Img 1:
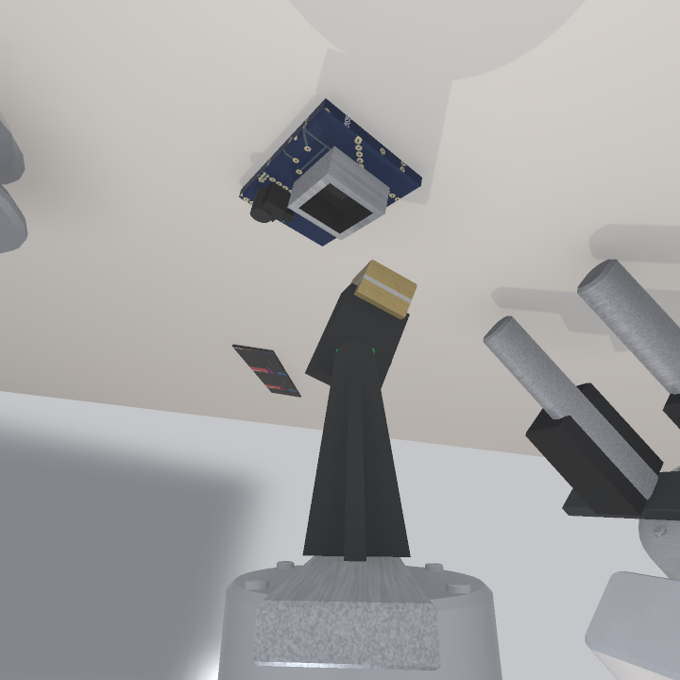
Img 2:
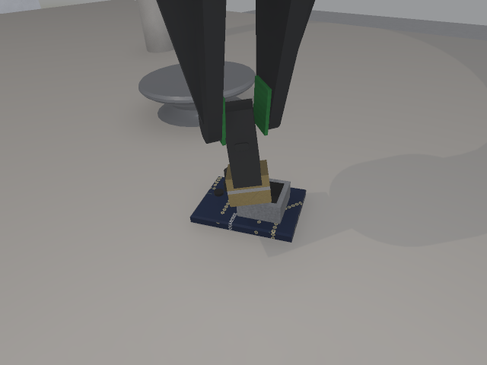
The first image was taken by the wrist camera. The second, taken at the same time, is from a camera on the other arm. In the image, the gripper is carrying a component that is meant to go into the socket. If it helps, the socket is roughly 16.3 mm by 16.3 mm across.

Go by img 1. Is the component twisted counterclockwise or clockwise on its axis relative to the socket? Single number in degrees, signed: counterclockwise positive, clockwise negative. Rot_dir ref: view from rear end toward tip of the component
19
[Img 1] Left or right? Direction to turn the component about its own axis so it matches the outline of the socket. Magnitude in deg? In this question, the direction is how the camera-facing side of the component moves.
right, 19°
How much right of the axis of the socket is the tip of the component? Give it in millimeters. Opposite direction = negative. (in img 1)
18.9
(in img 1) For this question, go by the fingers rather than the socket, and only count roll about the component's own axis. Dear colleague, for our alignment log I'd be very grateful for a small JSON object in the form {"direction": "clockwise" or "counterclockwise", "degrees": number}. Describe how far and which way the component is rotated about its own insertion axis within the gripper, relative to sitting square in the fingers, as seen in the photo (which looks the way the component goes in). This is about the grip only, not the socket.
{"direction": "clockwise", "degrees": 23}
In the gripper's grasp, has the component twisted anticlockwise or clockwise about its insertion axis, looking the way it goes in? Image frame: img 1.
Clockwise
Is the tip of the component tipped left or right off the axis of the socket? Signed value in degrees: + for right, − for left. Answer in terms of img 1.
12
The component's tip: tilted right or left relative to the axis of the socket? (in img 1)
right
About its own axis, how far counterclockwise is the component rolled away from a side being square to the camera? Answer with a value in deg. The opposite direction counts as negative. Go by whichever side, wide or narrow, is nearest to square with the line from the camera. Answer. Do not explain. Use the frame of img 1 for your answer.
-14
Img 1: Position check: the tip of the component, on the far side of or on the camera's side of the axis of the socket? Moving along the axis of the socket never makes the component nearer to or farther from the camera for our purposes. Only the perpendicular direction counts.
far side
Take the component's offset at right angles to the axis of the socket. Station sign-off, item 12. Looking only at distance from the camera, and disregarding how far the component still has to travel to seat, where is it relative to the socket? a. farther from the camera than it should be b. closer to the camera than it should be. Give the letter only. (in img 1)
a
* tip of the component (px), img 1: [384, 280]
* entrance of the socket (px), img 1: [335, 210]
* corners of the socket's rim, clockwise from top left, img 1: [298, 208], [329, 182], [373, 213], [339, 233]
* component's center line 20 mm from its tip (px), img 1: [361, 335]
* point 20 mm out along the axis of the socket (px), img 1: [322, 267]
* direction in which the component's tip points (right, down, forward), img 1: [0.38, -0.87, 0.31]
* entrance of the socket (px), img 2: [264, 190]
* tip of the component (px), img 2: [250, 195]
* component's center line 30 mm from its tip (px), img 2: [240, 123]
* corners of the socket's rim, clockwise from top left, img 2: [253, 178], [284, 183], [276, 203], [242, 197]
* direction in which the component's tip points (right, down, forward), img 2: [0.14, 0.90, 0.40]
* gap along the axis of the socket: 13.5 mm
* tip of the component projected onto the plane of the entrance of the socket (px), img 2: [252, 220]
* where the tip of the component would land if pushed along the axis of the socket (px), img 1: [390, 244]
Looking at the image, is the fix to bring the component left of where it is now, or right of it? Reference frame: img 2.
The fix is to bring it right.
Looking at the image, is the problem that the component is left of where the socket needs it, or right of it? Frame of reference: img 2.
It's left of it.
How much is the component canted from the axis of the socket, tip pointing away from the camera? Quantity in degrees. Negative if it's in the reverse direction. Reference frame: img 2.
-11
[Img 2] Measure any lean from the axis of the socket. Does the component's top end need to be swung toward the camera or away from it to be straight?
The top end needs to be swung toward the camera.
